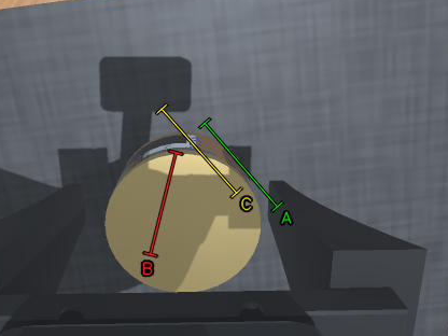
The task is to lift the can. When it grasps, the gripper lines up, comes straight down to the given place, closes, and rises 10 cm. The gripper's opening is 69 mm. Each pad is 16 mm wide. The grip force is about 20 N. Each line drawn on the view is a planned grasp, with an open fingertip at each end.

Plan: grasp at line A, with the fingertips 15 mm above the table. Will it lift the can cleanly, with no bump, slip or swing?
No.
